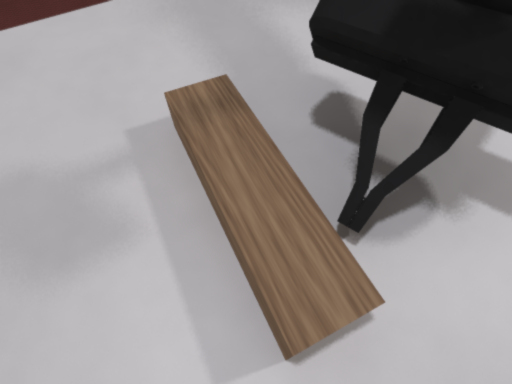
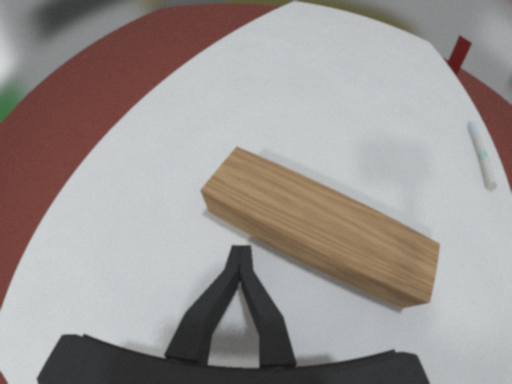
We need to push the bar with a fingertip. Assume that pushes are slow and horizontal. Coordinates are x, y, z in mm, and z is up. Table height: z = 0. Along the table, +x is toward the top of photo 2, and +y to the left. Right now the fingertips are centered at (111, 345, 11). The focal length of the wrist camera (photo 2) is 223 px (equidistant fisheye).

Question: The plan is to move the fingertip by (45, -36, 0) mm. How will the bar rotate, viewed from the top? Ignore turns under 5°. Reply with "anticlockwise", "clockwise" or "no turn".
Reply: clockwise

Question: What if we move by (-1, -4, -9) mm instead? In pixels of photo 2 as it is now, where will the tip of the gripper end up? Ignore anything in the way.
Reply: (248, 259)
